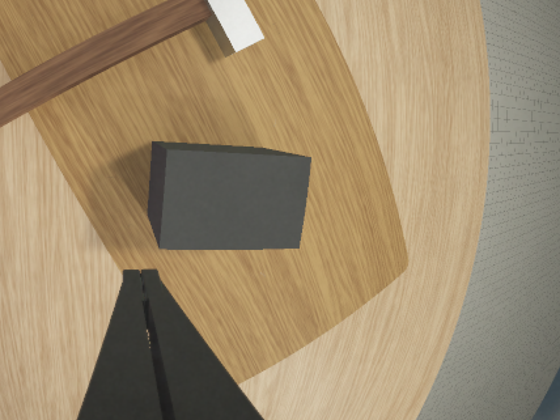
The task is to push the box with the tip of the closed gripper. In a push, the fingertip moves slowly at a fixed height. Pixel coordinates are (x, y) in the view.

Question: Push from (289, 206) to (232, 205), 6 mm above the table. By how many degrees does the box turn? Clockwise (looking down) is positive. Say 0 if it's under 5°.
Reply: 11
